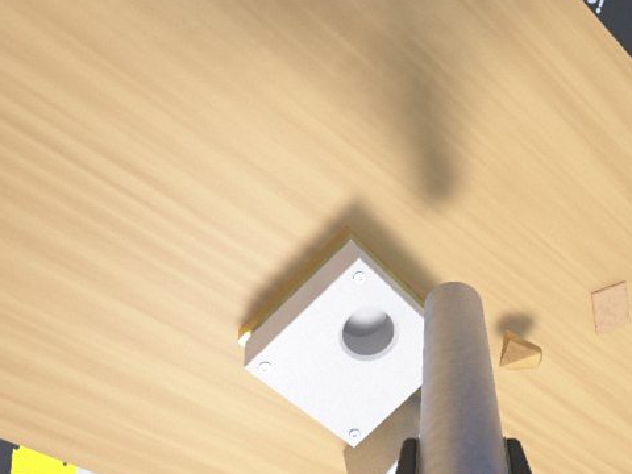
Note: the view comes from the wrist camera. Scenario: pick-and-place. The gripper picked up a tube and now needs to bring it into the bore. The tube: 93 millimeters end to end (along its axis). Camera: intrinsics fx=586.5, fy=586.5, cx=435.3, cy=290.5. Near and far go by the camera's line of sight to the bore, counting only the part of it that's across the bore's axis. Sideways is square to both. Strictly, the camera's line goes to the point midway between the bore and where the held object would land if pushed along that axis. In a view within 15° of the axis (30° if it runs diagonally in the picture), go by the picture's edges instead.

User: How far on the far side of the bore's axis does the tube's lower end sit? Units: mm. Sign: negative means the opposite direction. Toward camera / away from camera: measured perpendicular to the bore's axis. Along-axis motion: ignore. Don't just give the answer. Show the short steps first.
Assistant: Tip at [453, 307], bore at [369, 334]
Gap along the axis ≈ 27.7 mm
Pushed straight in, it lands at [432, 279]
Its miss has a component of 18.1 px toward the camera
Scale that way ≈ 2.25 px/mm
Offset = 18.1 / 2.25 = 8.0 mm
Answer: -8.0
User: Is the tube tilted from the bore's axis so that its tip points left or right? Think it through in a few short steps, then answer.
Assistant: Tip at [453, 307]
50 mm back along its center line: [458, 393]
If it were straight, that would be at [507, 380]
The difference has a component of 49.0 px left
At about 3.61 px/mm, that's 49.0 / 3.61 = 13.6 mm
Its rear end leans asin(13.6 / 50) = 16° that way, so its tip points right
Answer: Right
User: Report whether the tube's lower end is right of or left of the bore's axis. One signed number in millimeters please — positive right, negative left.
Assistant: +32.3
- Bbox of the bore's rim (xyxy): [343, 310, 395, 357]
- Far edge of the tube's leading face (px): [464, 330]
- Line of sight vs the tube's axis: 28°
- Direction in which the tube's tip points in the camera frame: [0.00, -0.45, 0.90]
